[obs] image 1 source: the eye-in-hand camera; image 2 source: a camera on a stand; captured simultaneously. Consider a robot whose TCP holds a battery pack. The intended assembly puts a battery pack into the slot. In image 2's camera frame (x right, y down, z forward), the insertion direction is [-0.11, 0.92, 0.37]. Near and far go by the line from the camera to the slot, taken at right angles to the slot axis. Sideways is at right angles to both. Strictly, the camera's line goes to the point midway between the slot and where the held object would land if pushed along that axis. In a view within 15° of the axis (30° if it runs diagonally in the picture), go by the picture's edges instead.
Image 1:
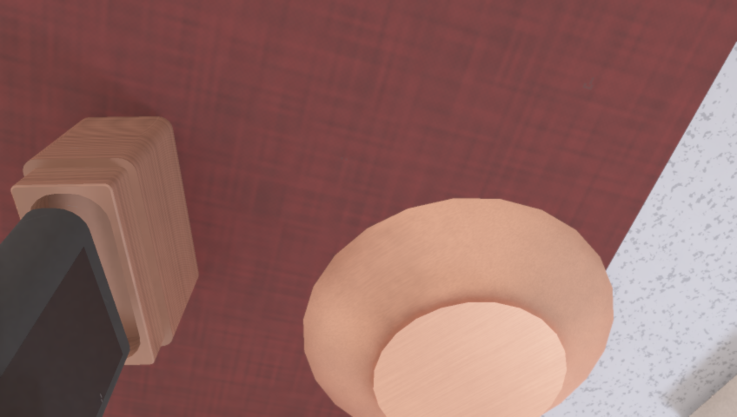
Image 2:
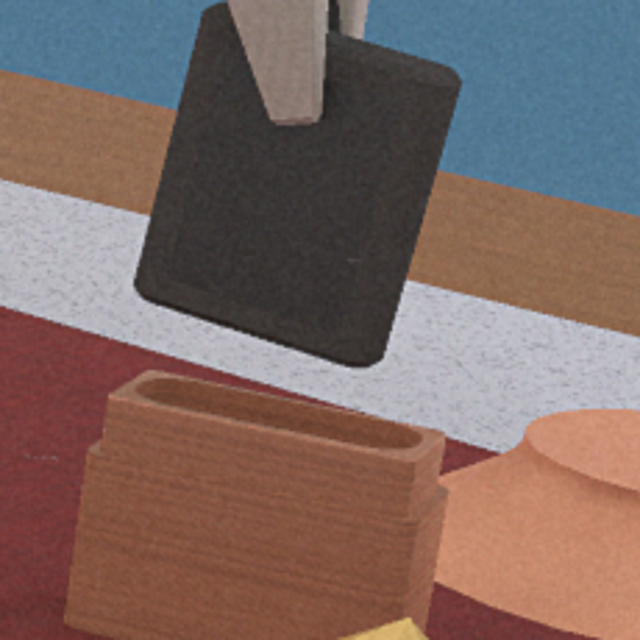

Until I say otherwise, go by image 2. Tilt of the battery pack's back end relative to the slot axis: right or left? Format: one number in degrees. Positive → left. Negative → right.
-6

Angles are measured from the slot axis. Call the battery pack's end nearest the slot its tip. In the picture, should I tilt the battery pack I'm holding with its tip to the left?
No

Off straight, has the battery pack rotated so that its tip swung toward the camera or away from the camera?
Away from the camera

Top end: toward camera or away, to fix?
away

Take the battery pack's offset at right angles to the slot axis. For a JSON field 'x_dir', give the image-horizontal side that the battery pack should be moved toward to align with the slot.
right

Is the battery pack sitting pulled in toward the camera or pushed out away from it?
Pushed out away from the camera, 6.9 mm.

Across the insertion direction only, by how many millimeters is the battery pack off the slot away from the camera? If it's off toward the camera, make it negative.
+6.9 mm

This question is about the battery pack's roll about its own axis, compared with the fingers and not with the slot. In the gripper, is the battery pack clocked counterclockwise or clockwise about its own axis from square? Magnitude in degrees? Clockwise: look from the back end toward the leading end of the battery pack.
0°
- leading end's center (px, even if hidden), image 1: [83, 287]
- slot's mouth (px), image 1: [88, 284]
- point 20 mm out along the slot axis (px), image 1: [46, 343]
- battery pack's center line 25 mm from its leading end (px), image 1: [25, 388]
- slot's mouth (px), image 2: [277, 413]
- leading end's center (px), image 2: [255, 329]
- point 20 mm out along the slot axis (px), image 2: [297, 290]
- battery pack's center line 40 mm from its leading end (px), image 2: [321, 85]
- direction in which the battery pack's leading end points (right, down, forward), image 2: [-0.21, 0.89, 0.40]
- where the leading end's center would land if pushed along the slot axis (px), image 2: [244, 397]
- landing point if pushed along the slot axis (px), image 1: [104, 257]

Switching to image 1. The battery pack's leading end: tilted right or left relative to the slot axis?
left

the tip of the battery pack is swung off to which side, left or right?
left
